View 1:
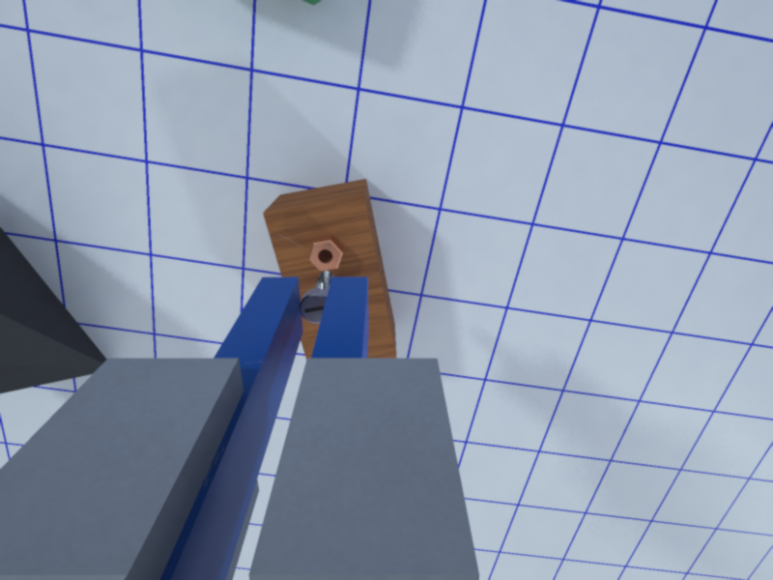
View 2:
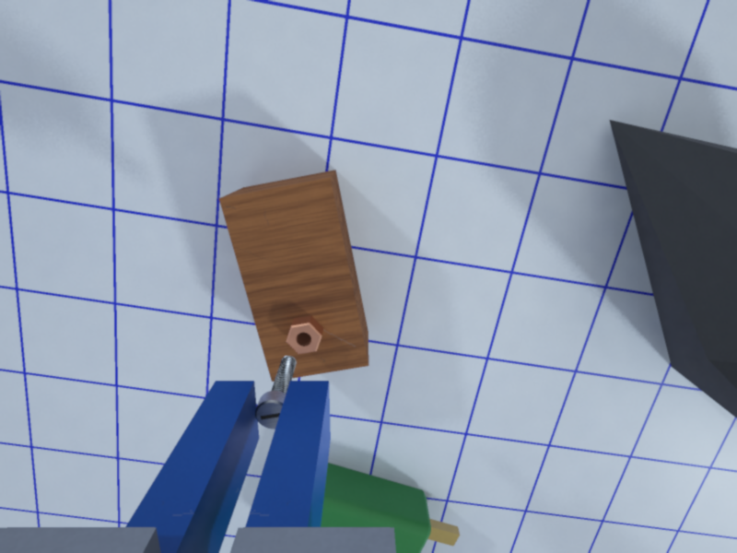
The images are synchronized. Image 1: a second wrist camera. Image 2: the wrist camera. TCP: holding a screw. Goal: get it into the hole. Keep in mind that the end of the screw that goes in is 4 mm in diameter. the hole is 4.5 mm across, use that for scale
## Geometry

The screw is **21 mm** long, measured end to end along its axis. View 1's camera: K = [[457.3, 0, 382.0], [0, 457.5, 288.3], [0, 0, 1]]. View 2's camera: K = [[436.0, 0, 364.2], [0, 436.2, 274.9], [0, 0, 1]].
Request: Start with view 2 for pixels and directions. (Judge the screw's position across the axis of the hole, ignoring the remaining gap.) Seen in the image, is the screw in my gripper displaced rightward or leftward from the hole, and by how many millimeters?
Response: Leftward, 2 mm
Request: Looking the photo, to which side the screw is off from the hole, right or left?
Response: Left
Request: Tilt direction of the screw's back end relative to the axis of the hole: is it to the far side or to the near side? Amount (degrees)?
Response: far side, 2 degrees
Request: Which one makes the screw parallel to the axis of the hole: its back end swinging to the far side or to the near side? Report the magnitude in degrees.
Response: near side, 2 degrees
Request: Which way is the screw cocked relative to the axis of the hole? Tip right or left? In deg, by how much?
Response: left, 1 degree
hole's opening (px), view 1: [325, 256]
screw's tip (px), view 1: [326, 277]
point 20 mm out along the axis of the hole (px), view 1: [316, 282]
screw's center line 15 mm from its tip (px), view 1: [319, 298]
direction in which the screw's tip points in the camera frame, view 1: [0.00, -0.37, 0.93]
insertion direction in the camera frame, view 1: [0.00, -0.41, 0.91]
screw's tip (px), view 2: [288, 361]
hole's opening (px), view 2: [303, 339]
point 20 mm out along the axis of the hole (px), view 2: [293, 376]
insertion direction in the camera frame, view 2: [0.00, -0.31, 0.95]
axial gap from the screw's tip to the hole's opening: 0.014 m
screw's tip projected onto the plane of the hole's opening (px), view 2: [297, 336]
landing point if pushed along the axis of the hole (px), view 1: [331, 258]
